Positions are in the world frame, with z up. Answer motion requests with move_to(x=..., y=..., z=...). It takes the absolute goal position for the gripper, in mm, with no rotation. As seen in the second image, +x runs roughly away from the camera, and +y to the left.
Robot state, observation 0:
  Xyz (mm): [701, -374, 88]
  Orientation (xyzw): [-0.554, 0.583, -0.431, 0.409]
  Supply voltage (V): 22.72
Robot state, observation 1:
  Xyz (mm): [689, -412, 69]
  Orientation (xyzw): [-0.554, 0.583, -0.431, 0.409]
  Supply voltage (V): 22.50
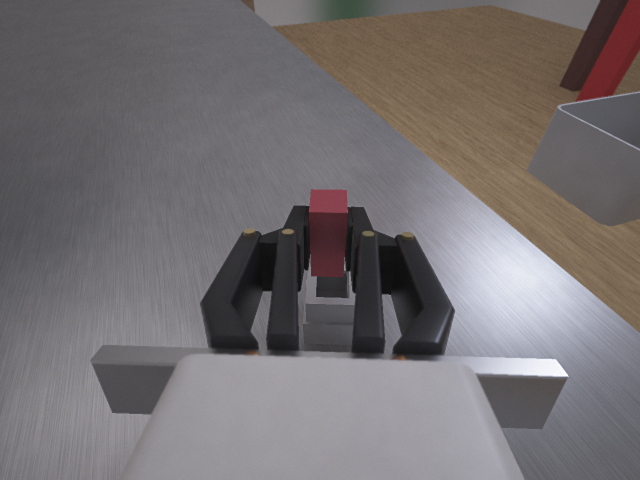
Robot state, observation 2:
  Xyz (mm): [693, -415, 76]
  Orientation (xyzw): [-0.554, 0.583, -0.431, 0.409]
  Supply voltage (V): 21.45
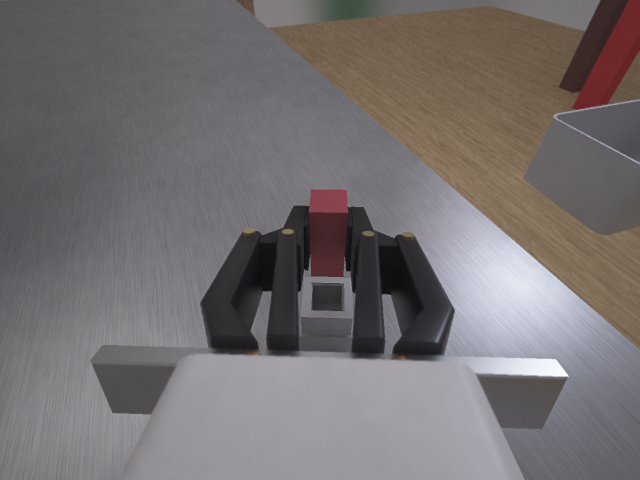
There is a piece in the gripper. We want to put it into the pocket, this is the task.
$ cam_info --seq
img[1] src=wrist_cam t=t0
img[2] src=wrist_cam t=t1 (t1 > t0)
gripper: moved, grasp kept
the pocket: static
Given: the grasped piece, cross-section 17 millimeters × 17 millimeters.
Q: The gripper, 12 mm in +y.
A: move_to(x=693, y=-403, z=76)
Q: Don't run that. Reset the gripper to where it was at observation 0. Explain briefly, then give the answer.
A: Now at [693, -415, 76]
Move by [8, 41, 12]
x: 693 + 8 = 701
y: -415 + 41 = -374
z: 76 + 12 = 88
=> move_to(x=701, y=-374, z=88)
